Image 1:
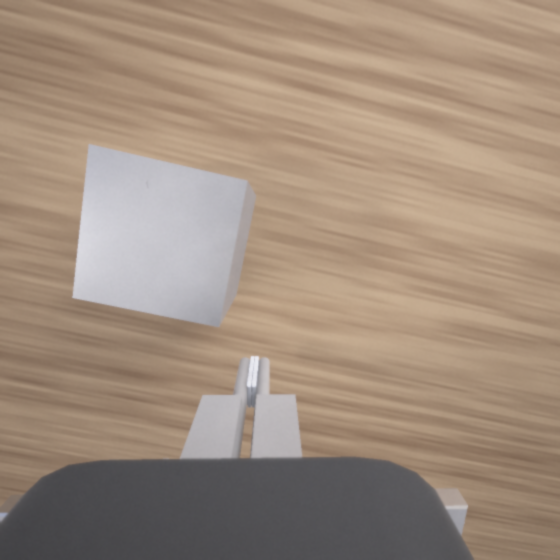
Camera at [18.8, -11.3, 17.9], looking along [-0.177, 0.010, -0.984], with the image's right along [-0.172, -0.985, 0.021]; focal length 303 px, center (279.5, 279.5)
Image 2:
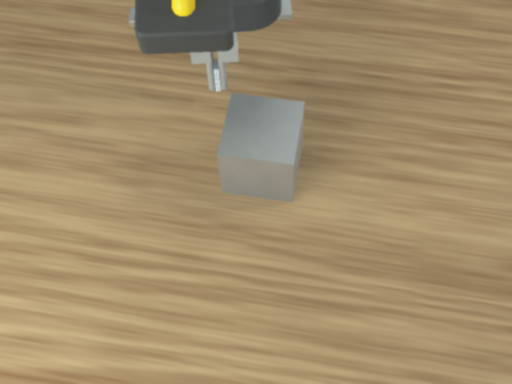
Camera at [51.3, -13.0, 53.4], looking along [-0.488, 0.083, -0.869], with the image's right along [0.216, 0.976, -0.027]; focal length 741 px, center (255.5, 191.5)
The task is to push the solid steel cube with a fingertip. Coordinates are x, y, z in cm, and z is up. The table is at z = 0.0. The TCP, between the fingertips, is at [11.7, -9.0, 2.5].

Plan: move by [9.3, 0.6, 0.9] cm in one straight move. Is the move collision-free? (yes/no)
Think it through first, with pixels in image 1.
Path of the gripper's tip: [254, 365] to [203, 191]
Height above the table: 2.5 cm to 3.4 cm
After 3.0 cm, a finger hits the solid steel cube at [229, 307].
Answer: no
